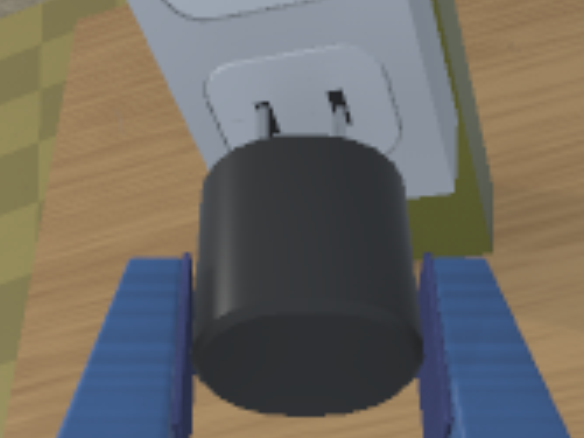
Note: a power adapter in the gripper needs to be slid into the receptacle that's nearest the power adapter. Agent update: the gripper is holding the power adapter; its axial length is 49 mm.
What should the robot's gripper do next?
Tilt the power adapter's back end 8 degrees to the left, pivoting on its tip. Turn it 18 degrees anticlockwise, as seen from its back end. Shift the power adapter 1 mm further from the camera. Then guide it straight in.
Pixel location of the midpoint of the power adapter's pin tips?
(300, 119)
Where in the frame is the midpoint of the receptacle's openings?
(303, 113)
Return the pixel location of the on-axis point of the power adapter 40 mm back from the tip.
(306, 314)
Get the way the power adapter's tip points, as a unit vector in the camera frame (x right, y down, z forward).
[0.00, -0.78, 0.63]
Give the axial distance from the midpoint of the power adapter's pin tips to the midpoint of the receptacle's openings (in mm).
2 mm
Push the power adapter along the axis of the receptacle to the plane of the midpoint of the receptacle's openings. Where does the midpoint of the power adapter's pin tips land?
(302, 110)
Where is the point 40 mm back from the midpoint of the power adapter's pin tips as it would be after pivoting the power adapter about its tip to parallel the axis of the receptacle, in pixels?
(265, 306)
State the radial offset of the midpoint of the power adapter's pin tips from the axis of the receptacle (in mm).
1 mm
